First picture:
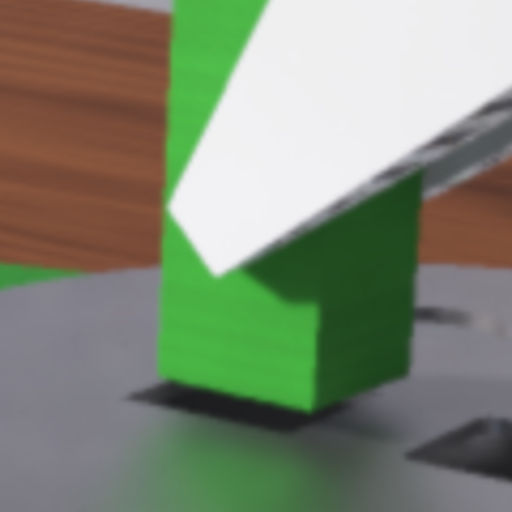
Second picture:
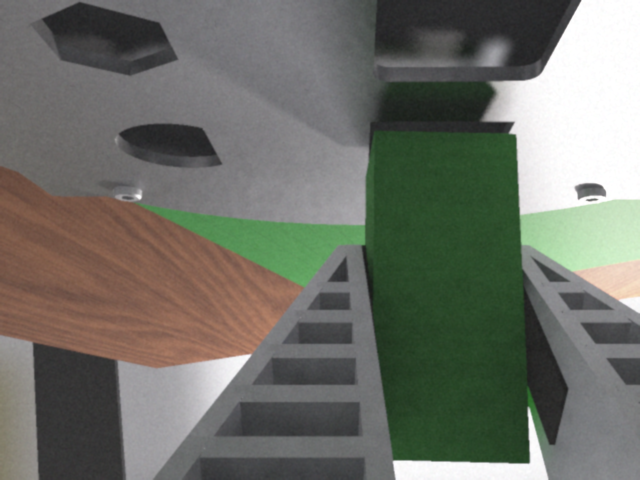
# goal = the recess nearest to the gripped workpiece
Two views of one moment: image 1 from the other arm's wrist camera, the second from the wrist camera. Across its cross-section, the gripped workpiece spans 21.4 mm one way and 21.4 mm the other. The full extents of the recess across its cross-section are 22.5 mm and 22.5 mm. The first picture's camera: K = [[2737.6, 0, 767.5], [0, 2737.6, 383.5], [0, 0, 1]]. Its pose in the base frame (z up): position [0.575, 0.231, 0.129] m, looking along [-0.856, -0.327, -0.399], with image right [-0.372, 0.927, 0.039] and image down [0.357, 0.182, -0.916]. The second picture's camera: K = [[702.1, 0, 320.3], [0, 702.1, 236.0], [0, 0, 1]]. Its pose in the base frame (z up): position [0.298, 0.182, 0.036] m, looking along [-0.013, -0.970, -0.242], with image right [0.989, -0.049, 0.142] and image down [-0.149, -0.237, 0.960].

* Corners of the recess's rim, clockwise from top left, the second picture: [370, 121], [515, 121], [489, 169], [367, 169]
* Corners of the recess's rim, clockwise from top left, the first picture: [120, 398], [224, 360], [384, 393], [287, 434]
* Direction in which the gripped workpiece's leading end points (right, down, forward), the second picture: [0.02, -0.97, 0.23]
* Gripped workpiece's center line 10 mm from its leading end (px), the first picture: [290, 295]
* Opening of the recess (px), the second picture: [434, 147]
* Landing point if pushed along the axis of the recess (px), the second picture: [434, 139]
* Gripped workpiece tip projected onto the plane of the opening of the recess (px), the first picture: [284, 400]
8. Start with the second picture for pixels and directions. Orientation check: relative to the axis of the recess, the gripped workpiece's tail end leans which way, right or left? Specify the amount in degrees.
0°
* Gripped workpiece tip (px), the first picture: [285, 376]
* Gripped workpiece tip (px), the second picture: [434, 156]
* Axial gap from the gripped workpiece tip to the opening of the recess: 3 mm
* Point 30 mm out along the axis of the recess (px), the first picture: [268, 148]
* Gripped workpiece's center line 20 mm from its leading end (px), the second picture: [435, 275]
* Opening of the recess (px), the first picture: [255, 395]
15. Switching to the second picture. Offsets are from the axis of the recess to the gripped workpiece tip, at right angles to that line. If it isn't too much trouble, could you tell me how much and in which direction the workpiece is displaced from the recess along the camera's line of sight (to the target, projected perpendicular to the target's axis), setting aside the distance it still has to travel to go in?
4 mm toward the camera
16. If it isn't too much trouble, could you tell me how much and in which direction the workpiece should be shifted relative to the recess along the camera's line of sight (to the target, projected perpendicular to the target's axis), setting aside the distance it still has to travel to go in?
4 mm away from the camera
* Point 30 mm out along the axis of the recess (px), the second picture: [438, 322]
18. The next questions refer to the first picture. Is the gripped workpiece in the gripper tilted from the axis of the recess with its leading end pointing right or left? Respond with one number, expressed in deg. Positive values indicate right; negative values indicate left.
0
